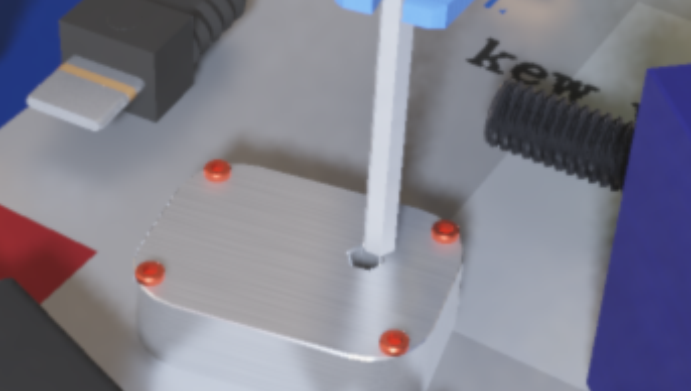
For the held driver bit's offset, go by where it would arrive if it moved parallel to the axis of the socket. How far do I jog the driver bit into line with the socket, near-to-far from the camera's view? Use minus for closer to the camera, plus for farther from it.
-3 mm
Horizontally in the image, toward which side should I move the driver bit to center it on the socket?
The left.
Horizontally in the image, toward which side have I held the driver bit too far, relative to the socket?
The right.
